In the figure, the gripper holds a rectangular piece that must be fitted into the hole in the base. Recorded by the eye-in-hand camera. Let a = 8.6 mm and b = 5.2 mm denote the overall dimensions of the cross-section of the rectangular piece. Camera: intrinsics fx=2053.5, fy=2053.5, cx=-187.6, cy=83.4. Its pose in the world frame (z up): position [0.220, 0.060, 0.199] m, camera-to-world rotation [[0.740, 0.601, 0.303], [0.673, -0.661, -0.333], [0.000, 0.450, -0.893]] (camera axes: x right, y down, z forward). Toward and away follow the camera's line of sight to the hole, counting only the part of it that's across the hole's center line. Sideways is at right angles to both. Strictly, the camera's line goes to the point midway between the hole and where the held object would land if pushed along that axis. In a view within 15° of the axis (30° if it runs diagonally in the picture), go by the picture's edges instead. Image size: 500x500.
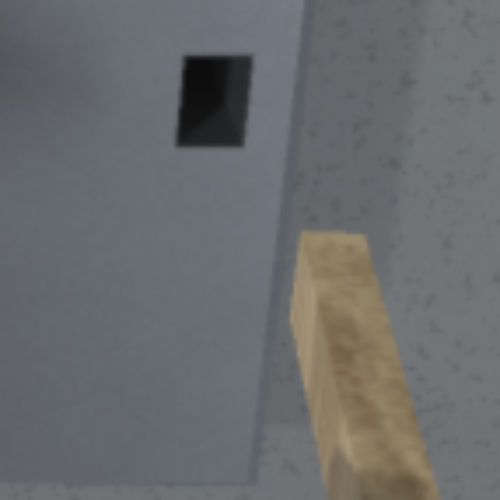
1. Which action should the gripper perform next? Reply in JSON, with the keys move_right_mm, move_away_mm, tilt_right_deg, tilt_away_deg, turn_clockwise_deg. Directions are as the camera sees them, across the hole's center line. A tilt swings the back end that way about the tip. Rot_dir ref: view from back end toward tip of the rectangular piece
{"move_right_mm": -3.5, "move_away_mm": -5.5, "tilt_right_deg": 5, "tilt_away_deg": 2, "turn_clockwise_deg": 0}
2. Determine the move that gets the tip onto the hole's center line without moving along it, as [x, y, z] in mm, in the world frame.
[-6.4, -1.1, 0.0]
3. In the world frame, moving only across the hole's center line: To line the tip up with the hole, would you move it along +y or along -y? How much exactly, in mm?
-y, 1.1 mm
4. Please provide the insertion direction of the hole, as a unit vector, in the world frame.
[0.00, 0.00, -1.00]
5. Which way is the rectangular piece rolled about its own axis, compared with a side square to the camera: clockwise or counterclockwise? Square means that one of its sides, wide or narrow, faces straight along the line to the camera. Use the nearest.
Clockwise
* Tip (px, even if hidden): (325,273)
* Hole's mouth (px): (213,102)
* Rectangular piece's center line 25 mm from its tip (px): (370,454)
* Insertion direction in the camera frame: [0.00, -0.45, 0.89]
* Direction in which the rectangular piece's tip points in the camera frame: [0.09, -0.45, 0.89]
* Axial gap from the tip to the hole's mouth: 24.5 mm
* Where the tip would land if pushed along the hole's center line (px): (268,135)
